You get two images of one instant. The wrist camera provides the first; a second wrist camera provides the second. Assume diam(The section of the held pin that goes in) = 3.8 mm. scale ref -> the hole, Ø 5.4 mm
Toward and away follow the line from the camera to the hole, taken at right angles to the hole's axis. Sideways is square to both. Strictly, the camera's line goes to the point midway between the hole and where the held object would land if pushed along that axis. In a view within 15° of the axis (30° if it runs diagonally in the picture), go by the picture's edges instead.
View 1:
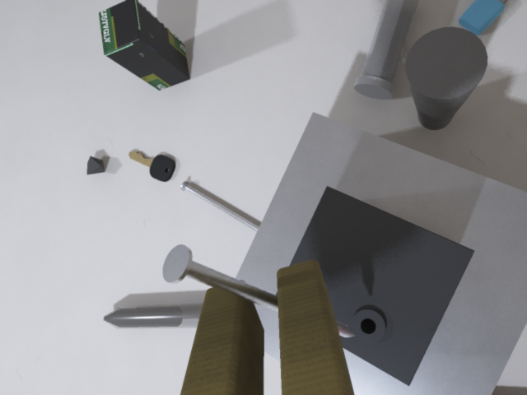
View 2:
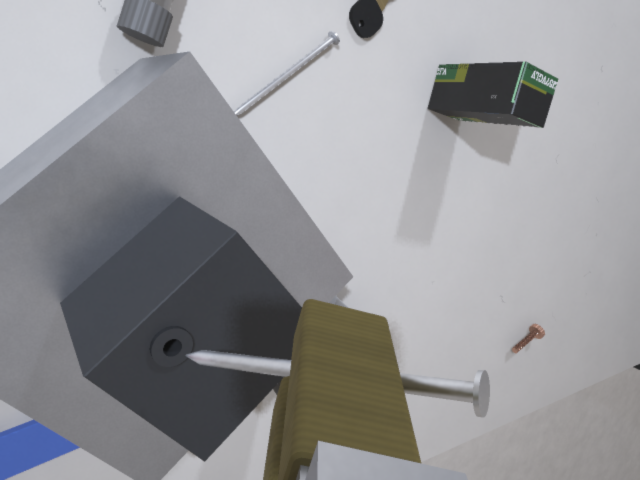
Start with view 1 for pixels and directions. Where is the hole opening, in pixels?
[368, 326]

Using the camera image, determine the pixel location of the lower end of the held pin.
[355, 334]

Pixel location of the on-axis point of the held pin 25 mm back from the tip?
[312, 318]

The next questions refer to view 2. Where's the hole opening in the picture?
[172, 347]

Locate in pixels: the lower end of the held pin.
[186, 355]

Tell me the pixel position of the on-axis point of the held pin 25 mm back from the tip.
[261, 365]

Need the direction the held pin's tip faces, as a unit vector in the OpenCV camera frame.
[-0.85, 0.03, 0.52]

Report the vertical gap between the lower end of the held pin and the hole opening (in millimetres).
11.7

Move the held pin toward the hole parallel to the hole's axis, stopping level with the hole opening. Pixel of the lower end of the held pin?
[173, 337]

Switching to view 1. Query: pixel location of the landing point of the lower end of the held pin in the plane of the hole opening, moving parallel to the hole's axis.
[359, 328]

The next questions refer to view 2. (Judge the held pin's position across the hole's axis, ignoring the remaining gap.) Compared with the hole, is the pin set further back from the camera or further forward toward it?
Further forward

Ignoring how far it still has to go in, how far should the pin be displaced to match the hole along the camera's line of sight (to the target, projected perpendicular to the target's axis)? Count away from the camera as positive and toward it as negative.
+2.8 mm

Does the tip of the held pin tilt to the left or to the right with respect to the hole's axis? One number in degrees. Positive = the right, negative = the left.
-30

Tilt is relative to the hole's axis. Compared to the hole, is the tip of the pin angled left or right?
Left.
